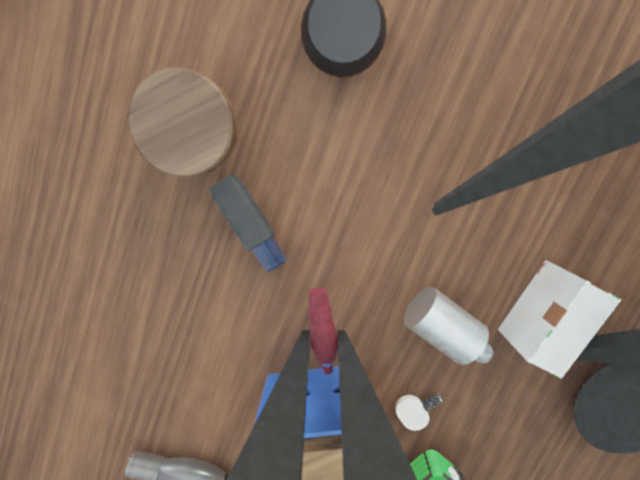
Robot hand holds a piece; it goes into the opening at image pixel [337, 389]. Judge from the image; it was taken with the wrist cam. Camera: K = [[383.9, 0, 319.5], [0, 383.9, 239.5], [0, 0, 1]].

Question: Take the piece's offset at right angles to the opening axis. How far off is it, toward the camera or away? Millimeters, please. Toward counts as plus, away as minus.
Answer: -5.1 mm

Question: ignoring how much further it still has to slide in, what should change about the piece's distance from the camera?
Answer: make it closer

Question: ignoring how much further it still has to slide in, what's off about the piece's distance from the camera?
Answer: it's too far

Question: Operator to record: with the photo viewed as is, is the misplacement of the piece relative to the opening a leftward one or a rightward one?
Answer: Leftward

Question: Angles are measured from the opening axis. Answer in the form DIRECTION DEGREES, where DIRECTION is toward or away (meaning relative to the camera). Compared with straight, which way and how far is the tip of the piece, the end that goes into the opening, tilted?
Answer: away 7
